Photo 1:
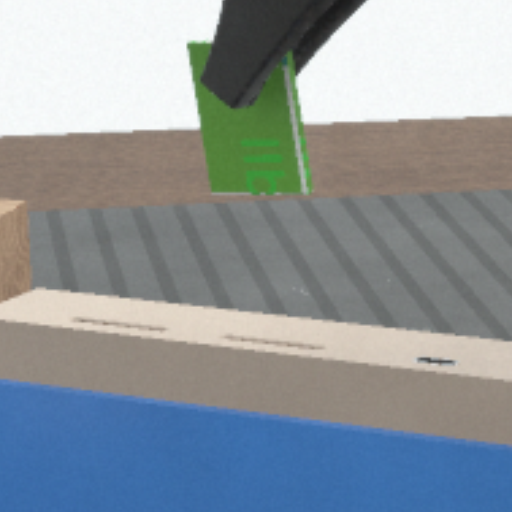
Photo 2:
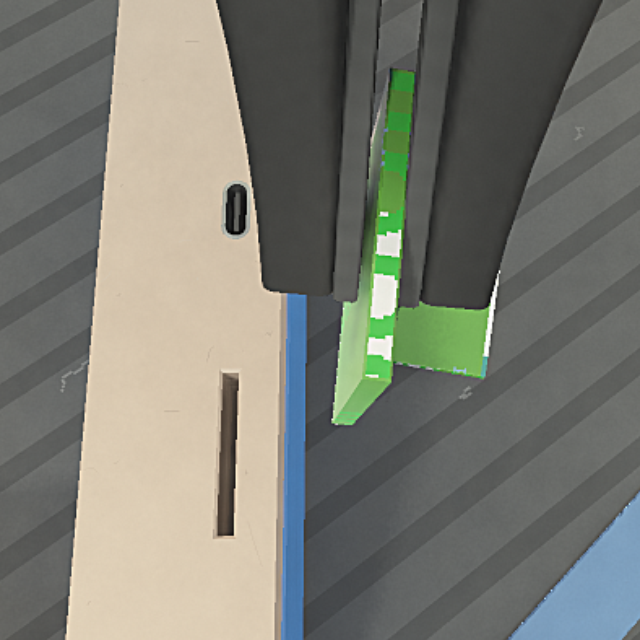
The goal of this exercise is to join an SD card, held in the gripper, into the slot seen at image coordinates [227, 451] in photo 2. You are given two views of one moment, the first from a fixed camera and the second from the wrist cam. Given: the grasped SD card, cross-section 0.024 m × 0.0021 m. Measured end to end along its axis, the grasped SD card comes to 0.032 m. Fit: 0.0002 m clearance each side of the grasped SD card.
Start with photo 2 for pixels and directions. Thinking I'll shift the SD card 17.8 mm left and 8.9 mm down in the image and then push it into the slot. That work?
No. Tilt the SD card's rear end 5 degrees left and 6 degrees up in the image, pivoting on its lower end. Twist it 5 degrees counterclockwise, as seen from its rear end. Then make that move, and guide it straight in.
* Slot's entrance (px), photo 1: (272, 342)
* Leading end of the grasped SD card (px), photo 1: (262, 193)
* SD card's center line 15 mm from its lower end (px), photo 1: (250, 122)
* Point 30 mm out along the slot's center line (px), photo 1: (268, 205)
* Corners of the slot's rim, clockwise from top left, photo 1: (220, 337), (226, 335), (325, 346), (319, 349)
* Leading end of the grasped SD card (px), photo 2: (351, 315)
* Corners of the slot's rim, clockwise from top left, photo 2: (222, 371), (238, 371), (233, 535), (216, 536)
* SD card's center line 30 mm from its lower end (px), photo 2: (387, 227)
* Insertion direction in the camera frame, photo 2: [-0.06, 0.28, 0.96]
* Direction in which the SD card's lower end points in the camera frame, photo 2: [-0.14, 0.18, 0.97]
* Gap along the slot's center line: 36.8 mm
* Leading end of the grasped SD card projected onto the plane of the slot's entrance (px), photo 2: (349, 394)
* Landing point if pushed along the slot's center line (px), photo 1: (266, 366)
